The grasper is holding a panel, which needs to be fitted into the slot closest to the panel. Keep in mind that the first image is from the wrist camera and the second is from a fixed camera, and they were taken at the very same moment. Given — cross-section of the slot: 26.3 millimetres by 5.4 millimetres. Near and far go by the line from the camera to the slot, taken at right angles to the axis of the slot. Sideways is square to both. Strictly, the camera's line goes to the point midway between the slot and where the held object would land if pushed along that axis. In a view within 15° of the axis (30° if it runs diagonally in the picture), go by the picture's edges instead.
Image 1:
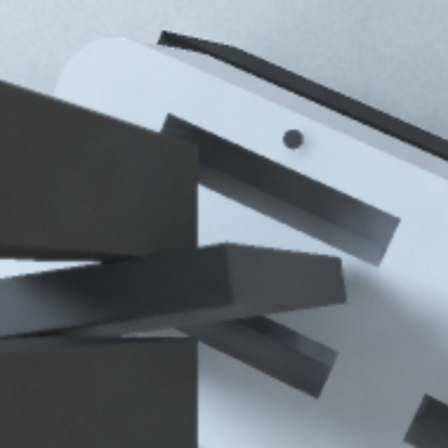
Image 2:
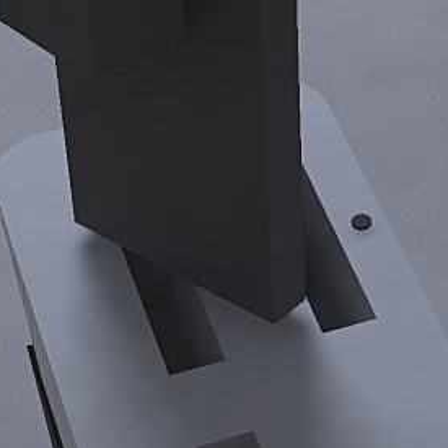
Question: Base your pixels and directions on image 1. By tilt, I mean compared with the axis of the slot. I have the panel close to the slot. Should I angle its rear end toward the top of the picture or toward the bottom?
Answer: Bottom
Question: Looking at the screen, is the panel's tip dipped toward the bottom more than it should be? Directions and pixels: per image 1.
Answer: Yes
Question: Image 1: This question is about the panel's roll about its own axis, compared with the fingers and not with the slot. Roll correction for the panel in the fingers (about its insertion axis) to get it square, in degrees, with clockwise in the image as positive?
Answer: 8°
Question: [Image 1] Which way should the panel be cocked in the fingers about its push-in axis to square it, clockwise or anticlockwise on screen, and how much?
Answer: clockwise, 8°
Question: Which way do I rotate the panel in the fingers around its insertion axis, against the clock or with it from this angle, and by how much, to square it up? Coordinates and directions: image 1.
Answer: With the clock, 8°
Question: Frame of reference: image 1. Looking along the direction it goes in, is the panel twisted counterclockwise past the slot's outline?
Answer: Yes.
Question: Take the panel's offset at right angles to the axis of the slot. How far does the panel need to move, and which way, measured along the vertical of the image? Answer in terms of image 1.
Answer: 2 mm toward the bottom
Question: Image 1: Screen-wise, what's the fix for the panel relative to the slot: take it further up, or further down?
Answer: Take it further down on the screen.
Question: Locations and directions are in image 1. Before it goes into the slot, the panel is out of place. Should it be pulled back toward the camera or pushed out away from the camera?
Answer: Pushed out
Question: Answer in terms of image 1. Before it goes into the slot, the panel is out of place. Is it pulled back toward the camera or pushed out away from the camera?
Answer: Pulled back
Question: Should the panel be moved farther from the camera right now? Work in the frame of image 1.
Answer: Yes
